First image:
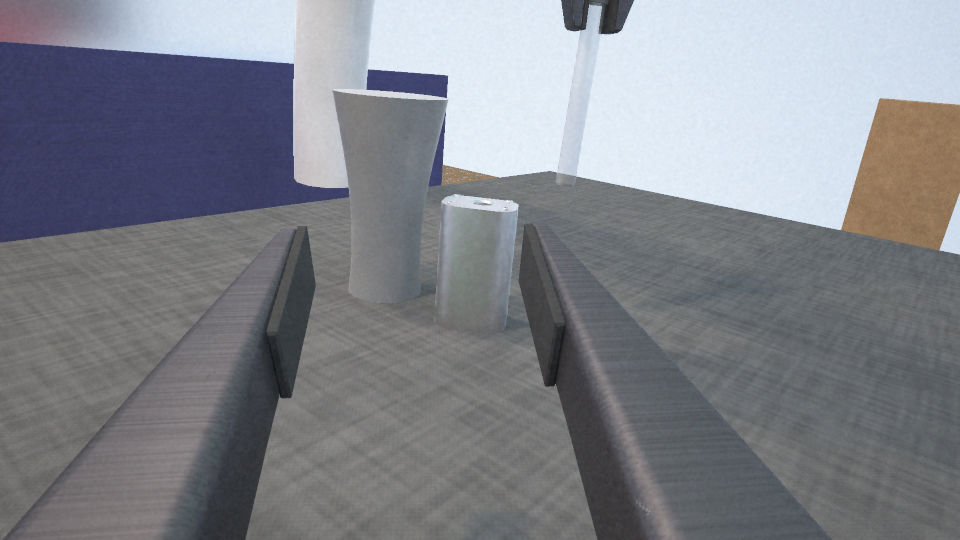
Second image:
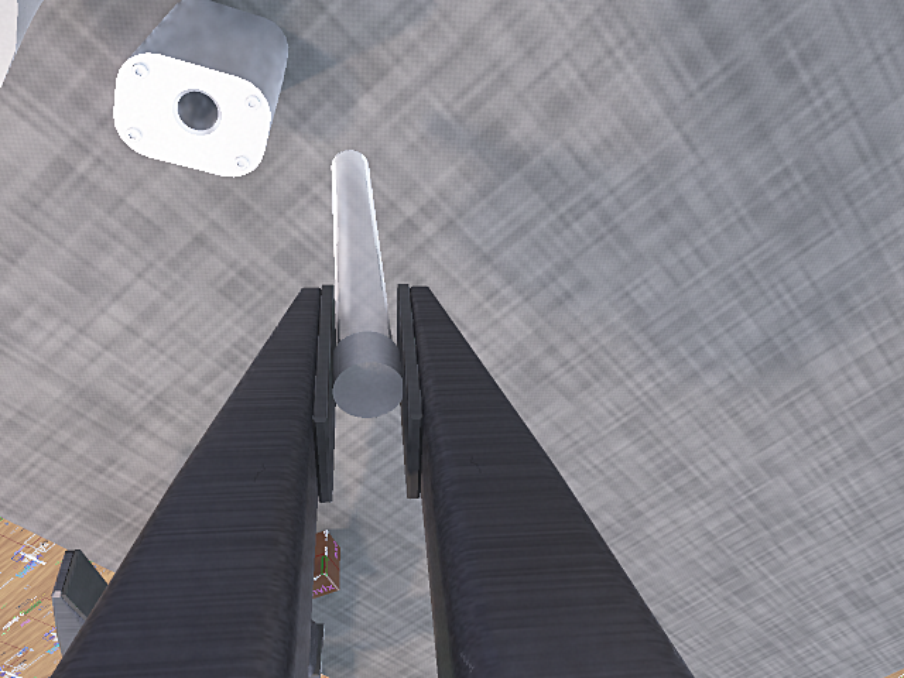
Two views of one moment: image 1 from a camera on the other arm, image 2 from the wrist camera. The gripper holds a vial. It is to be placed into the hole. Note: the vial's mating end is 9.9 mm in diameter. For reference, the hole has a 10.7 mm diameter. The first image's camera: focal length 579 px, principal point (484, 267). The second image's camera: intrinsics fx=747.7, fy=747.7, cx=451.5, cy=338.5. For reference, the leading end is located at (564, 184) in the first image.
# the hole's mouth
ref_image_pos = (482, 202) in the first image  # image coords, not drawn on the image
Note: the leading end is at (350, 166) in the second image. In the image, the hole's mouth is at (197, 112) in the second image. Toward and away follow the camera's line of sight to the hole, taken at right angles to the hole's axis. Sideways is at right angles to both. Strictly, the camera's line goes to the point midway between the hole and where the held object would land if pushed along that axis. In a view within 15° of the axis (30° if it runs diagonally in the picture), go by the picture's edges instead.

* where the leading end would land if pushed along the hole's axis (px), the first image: (561, 211)
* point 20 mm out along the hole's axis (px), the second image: (183, 139)
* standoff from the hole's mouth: 13.8 mm

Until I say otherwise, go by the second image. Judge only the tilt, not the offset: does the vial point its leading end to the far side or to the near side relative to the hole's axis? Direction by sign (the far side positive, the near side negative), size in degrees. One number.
1
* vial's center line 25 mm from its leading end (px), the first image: (573, 135)
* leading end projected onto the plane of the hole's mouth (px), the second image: (350, 147)
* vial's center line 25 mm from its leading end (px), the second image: (353, 206)
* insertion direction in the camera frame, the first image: [-0.09, 0.94, 0.32]

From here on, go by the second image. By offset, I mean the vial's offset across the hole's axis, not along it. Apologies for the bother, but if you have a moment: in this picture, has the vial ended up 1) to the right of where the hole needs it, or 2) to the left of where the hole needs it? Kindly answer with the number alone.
1

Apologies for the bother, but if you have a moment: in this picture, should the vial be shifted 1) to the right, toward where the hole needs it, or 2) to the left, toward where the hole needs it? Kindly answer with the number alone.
2
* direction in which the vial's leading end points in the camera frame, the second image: [-0.14, -0.58, 0.81]

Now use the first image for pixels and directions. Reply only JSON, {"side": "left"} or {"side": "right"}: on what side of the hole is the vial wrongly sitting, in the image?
{"side": "right"}

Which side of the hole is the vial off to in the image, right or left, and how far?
Right, 41.6 mm
